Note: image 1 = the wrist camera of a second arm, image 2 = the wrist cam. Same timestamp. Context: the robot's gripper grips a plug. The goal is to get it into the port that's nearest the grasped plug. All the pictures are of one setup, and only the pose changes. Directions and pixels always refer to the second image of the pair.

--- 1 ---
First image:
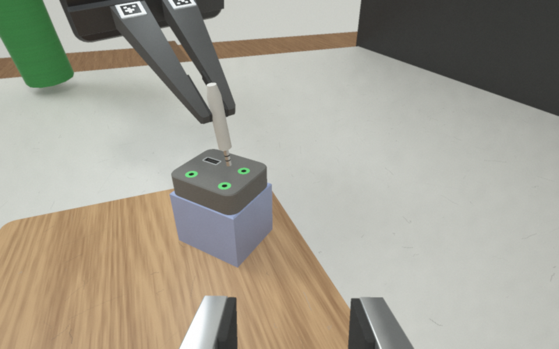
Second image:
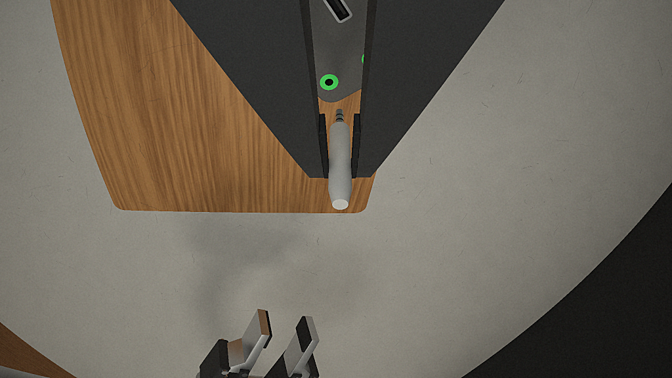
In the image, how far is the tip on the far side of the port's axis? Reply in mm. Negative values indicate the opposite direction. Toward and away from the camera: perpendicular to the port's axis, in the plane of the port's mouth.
+5.3

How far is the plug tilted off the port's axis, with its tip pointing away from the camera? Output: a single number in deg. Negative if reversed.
+1.2

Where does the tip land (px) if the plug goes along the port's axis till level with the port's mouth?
(335, 90)

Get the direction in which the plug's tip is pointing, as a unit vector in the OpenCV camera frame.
[0.00, -0.73, 0.69]

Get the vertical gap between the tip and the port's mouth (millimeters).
18.3 mm

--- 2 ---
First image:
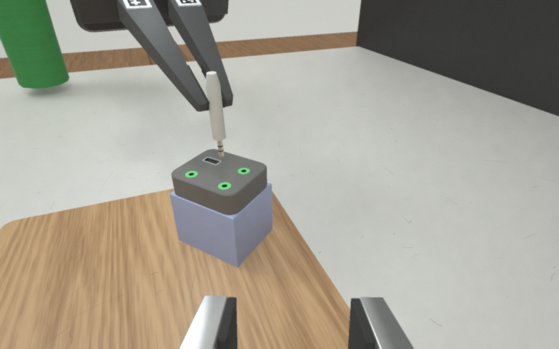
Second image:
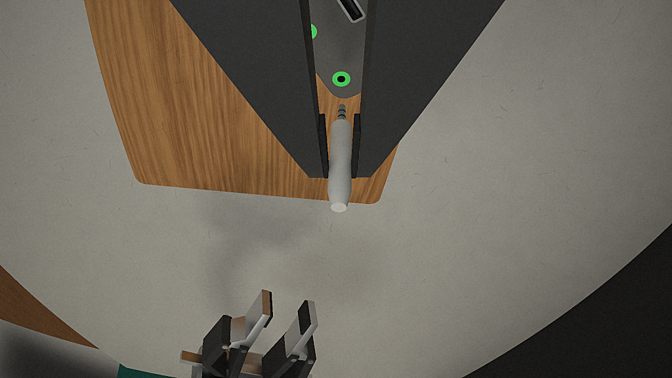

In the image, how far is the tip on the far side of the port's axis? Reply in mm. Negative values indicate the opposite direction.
-0.3

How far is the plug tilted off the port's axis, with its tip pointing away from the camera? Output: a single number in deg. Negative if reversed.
-1.9

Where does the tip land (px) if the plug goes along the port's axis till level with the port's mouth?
(341, 78)

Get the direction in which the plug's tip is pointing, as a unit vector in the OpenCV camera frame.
[0.03, -0.78, 0.63]

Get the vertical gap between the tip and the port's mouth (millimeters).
23.7 mm

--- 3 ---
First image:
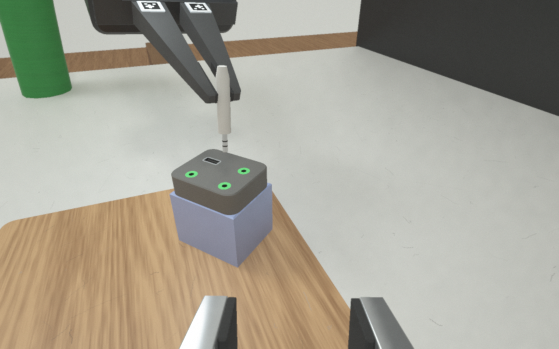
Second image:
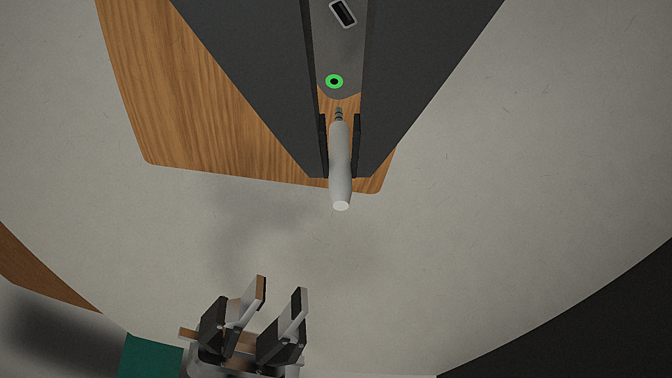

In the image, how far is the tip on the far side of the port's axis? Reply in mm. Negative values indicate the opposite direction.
-2.9

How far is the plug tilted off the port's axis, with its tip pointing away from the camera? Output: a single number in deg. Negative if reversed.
+4.8

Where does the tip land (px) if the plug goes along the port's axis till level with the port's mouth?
(341, 77)

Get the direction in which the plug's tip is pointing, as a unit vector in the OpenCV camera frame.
[-0.01, -0.75, 0.66]

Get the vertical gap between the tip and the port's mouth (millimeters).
24.7 mm

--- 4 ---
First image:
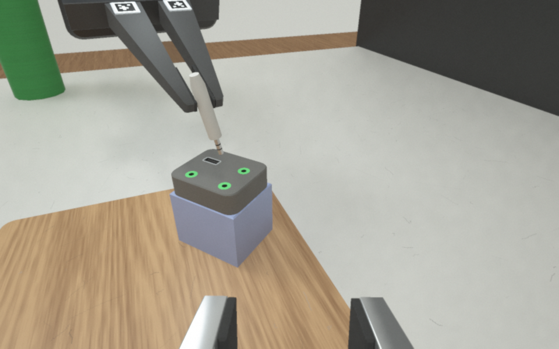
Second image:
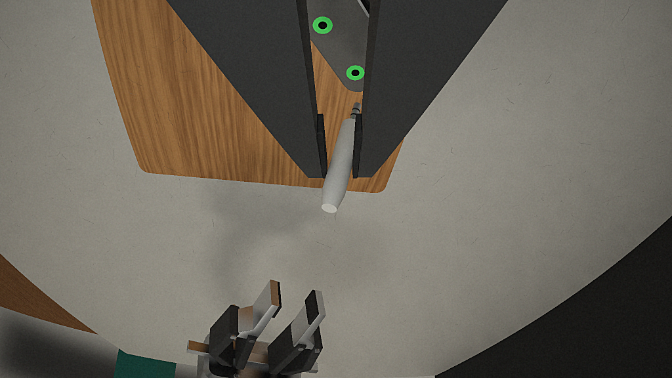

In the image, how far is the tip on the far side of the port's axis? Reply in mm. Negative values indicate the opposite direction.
0.0

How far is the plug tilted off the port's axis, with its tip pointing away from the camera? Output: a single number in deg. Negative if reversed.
-1.1

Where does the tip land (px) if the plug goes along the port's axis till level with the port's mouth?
(355, 72)

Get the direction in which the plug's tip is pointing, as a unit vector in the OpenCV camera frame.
[0.21, -0.79, 0.58]

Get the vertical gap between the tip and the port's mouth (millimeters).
25.6 mm

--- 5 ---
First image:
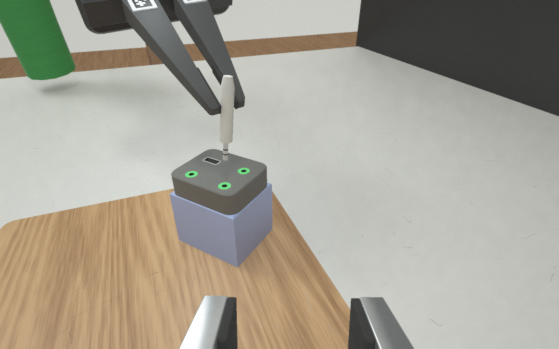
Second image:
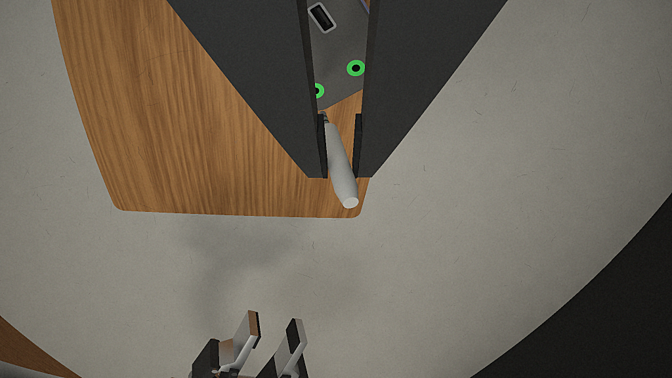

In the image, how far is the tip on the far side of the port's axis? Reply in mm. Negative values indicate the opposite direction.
+0.1

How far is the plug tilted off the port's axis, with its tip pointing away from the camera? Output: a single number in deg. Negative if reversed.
+0.3

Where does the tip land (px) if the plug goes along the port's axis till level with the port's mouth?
(319, 90)

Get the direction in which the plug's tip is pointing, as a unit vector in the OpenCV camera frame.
[-0.20, -0.70, 0.69]

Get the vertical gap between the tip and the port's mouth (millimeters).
20.2 mm

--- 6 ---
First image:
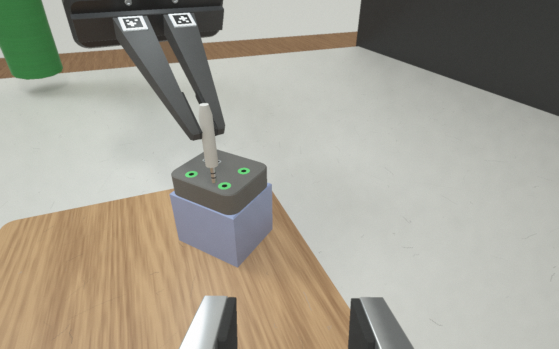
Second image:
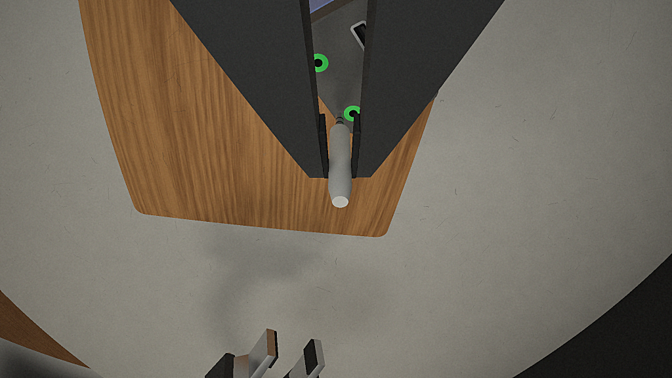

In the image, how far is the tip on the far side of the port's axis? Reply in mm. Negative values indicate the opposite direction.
-1.9

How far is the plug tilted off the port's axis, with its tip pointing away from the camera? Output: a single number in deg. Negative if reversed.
+2.3

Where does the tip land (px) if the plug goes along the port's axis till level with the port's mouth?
(339, 110)

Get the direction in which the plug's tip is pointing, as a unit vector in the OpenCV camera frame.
[0.00, -0.68, 0.73]

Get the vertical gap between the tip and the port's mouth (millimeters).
3.8 mm
